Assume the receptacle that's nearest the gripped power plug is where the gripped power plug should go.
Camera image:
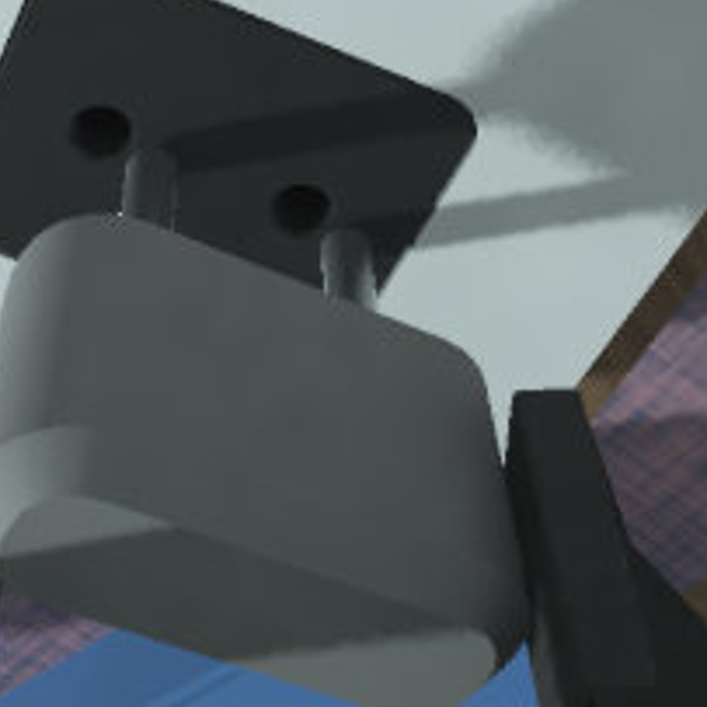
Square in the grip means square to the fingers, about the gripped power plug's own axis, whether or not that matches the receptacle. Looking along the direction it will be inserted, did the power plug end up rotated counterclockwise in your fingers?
No
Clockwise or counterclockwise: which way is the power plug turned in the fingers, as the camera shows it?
clockwise
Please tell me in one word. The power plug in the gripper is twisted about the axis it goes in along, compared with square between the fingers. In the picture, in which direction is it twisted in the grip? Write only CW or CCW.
CW
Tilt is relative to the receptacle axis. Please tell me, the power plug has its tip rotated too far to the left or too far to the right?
Too far to the left.
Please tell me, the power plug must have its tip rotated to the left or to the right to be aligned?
To the right.
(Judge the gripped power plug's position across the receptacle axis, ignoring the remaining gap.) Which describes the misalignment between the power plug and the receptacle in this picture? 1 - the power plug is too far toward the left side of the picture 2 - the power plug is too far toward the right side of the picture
2
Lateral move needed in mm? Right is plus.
-4 mm
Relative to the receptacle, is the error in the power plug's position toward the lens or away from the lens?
Away from the lens
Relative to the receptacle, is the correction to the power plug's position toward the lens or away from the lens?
Toward the lens
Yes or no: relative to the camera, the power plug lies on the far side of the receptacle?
Yes
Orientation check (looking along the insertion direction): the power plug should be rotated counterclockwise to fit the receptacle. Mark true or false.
True
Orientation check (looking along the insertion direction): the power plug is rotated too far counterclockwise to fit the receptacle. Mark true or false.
False
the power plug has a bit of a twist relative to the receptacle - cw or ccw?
cw
